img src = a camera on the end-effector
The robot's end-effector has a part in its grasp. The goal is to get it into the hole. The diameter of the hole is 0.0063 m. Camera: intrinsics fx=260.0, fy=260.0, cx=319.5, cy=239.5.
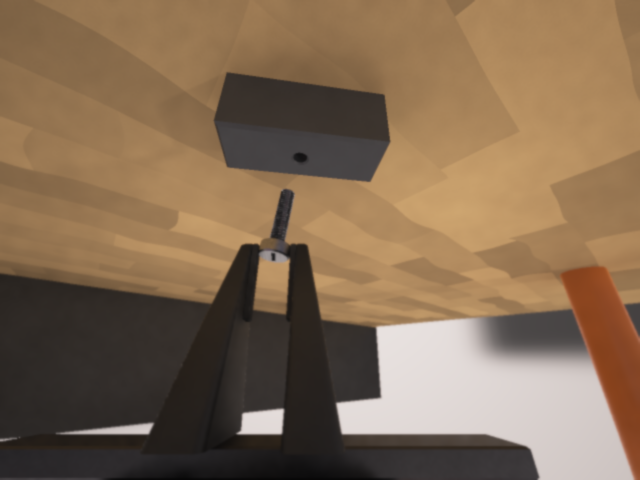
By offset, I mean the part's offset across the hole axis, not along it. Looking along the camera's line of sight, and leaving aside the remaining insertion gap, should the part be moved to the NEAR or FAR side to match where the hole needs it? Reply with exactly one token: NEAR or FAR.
FAR

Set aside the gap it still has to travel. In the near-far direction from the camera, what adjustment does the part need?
Move it farther from the camera.

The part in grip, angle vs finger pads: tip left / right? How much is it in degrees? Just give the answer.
7.3° right

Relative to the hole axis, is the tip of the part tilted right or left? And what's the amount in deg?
6.3° right

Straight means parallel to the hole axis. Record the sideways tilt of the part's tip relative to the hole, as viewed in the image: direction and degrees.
Right, 6.3°

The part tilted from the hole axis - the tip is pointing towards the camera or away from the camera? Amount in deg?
1.3° away

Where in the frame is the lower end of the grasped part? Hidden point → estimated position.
[287, 192]

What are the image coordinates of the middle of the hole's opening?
[300, 159]

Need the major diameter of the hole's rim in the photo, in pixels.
14

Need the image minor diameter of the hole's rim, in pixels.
10

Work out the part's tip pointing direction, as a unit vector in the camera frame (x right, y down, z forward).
[0.13, -0.88, 0.45]

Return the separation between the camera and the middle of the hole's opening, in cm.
12.2 cm

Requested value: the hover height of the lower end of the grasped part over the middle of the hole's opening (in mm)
19.6

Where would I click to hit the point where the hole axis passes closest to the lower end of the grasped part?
[297, 195]

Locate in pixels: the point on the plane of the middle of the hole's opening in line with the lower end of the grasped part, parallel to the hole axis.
[291, 155]
